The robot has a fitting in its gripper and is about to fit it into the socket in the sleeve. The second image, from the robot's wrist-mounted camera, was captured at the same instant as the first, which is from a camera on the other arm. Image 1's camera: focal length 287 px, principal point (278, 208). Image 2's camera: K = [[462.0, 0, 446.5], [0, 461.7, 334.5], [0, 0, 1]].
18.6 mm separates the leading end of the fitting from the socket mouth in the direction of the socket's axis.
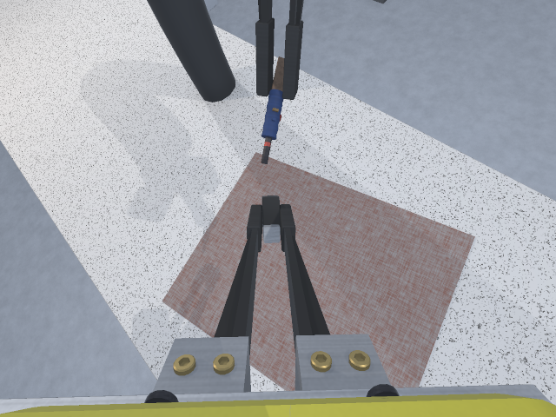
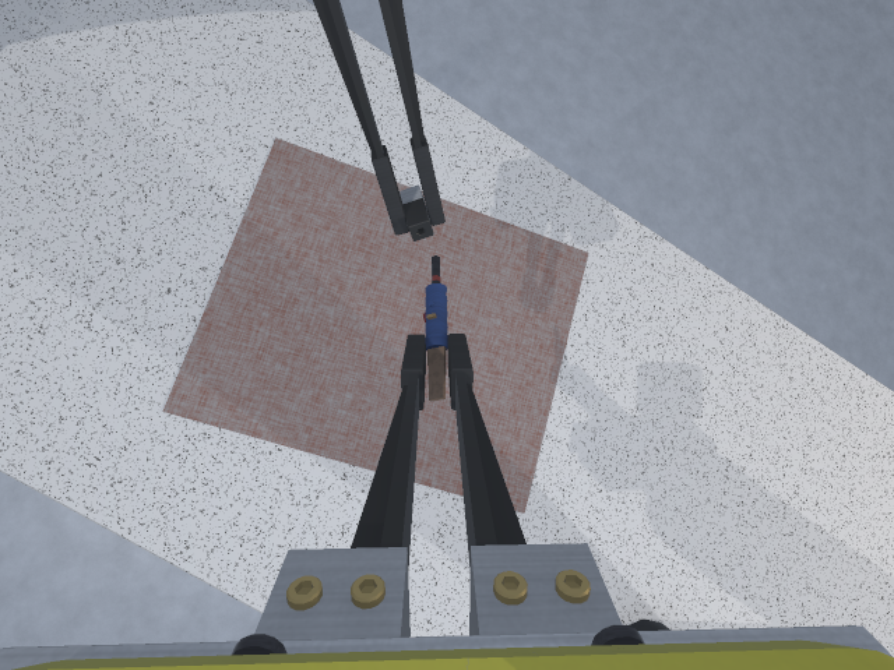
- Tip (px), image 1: (264, 163)
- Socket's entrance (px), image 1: (270, 196)
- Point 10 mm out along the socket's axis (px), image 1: (269, 178)
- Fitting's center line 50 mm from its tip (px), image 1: (279, 76)
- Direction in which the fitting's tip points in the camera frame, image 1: [-0.18, 0.98, -0.02]
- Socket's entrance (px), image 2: (421, 231)
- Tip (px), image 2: (435, 257)
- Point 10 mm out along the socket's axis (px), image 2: (425, 247)
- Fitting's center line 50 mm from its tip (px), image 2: (437, 371)
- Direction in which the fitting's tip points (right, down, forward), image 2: [-0.02, -0.89, 0.45]
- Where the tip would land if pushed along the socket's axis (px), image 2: (427, 228)
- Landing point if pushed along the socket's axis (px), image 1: (265, 196)
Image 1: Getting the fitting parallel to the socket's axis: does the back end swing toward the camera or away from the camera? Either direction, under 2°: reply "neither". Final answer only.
Toward
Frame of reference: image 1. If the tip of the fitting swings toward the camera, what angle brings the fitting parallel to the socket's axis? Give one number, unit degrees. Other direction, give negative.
-8
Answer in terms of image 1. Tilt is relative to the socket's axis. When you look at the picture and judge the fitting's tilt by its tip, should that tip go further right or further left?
The tip should go further right.
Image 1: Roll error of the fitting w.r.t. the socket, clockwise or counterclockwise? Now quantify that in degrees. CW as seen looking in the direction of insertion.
Unclear from this view: probably between 23° clockwise and 25° counterclockwise. A closer look or another angle would help.
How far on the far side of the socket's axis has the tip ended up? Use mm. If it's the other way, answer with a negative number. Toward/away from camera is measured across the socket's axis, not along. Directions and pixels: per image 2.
-0.9
